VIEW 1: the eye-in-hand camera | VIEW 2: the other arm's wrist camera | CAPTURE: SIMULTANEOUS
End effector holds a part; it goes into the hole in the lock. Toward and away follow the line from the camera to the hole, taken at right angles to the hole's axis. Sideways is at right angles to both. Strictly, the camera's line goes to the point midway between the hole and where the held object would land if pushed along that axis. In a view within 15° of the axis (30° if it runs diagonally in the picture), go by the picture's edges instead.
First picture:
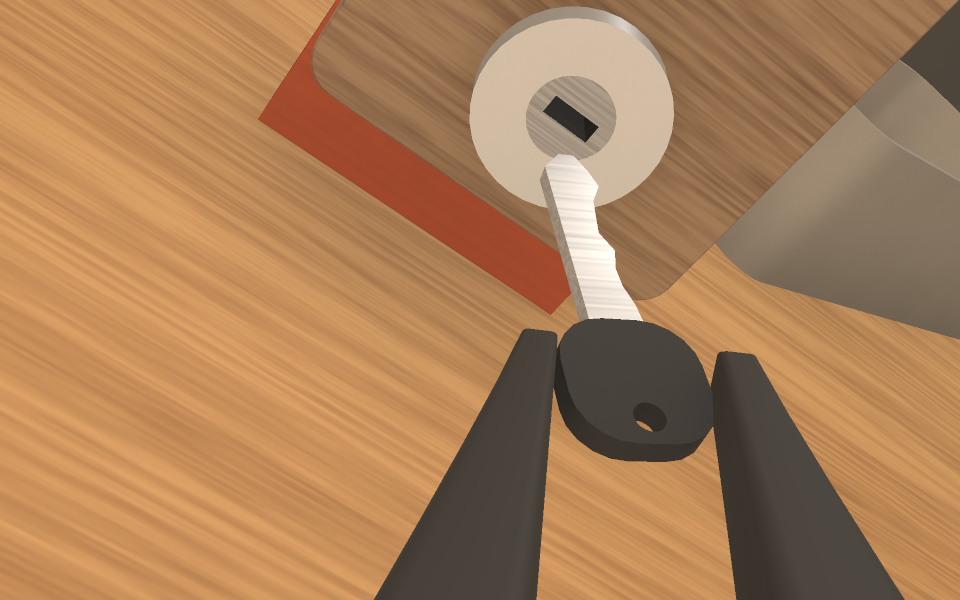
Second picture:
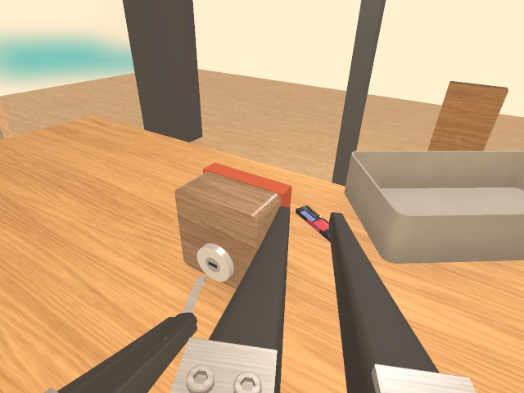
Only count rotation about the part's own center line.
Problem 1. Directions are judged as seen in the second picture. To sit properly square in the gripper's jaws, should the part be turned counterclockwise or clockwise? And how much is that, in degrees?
counterclockwise, 13°
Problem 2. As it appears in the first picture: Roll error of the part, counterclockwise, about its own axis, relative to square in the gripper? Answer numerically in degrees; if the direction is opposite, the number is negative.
-13
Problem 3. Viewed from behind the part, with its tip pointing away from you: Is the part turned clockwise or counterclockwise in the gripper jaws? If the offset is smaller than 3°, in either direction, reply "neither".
clockwise
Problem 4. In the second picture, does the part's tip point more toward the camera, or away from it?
away
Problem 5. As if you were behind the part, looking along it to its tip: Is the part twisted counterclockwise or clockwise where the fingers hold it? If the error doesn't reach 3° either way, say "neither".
clockwise
